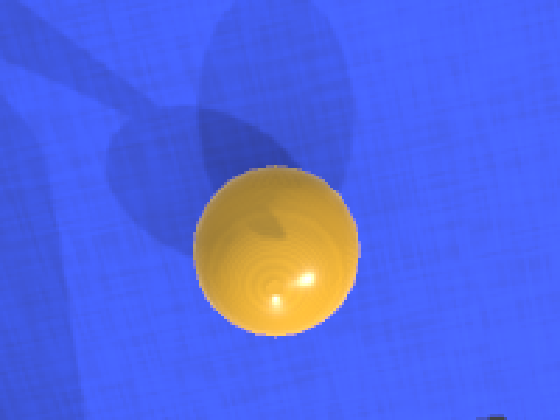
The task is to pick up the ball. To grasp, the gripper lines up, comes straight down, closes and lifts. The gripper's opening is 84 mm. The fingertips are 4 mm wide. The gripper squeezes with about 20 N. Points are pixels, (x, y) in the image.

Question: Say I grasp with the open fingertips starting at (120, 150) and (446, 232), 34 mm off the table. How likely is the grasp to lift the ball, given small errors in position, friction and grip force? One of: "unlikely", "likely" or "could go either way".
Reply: unlikely
